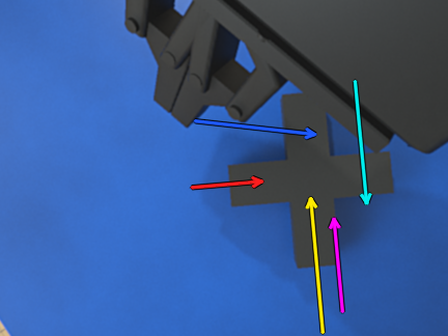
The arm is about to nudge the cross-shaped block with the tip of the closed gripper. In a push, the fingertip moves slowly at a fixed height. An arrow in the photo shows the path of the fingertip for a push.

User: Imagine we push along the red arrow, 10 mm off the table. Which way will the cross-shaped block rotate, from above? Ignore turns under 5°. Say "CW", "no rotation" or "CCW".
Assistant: no rotation
